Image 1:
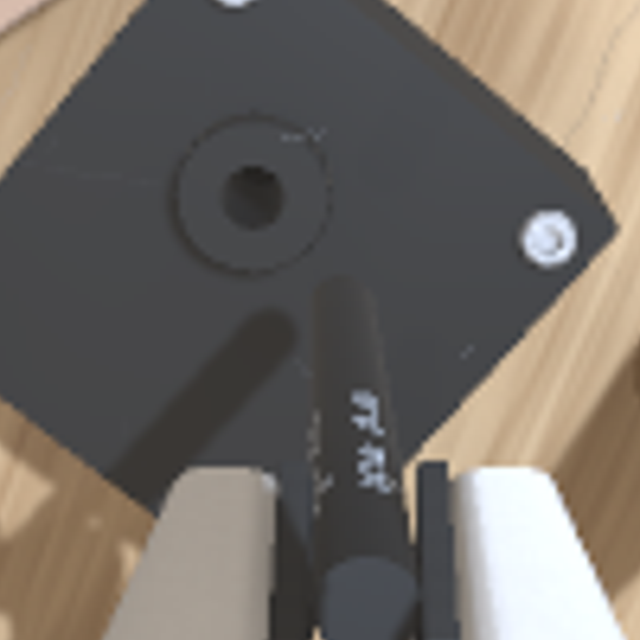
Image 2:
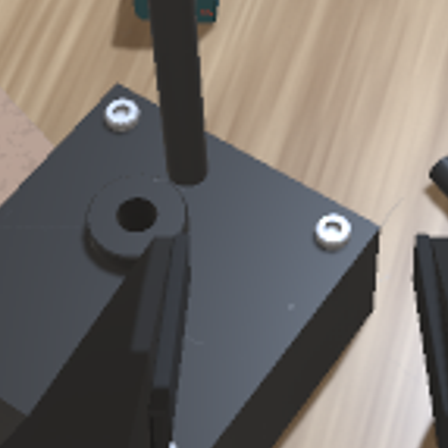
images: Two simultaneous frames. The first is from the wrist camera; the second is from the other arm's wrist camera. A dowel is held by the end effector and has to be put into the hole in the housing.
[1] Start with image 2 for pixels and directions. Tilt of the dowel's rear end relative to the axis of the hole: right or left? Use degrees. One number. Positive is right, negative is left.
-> 1
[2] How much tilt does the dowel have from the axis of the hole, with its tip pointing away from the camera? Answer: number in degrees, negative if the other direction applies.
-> -5
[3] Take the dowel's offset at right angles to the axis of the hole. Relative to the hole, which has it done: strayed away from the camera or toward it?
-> toward
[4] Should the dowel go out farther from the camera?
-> Yes
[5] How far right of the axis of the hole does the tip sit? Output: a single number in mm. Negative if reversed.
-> 8.6
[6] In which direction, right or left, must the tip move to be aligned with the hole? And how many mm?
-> Left, 8.6 mm
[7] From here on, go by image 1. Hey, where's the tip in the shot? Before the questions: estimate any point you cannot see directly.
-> (341, 306)
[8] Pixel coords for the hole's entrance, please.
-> (252, 198)
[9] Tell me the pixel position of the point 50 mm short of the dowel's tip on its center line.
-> (355, 470)
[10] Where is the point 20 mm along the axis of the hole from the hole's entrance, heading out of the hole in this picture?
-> (242, 251)
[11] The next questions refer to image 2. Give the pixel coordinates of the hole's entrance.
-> (136, 214)
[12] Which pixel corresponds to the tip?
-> (187, 170)
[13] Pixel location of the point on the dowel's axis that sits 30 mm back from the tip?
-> (172, 16)
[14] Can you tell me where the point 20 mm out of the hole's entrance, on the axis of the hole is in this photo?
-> (122, 138)
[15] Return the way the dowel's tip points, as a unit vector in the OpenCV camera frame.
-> [0.00, 0.60, 0.80]
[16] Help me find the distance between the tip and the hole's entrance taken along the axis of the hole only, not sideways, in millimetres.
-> 18.5 mm
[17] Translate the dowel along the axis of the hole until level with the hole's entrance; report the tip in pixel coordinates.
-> (196, 239)
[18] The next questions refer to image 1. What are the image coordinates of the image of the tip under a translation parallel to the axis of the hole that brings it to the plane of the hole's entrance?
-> (341, 252)
